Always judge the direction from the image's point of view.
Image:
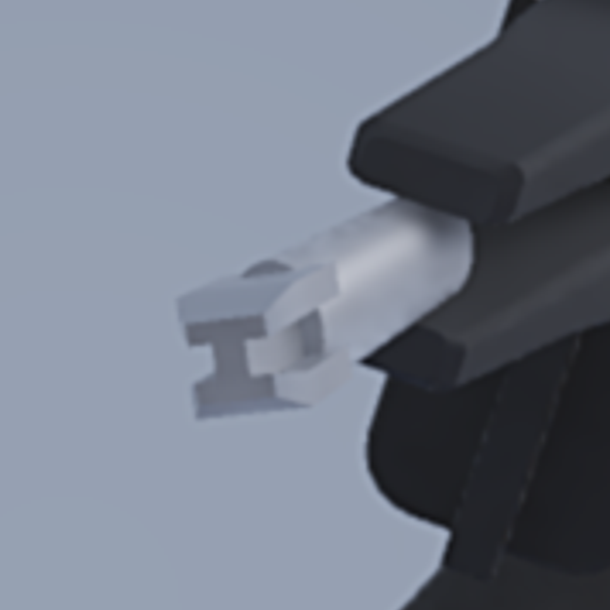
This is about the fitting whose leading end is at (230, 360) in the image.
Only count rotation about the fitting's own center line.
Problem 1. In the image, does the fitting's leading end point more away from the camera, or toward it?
toward
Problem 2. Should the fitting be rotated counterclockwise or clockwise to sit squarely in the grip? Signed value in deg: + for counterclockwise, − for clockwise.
-26
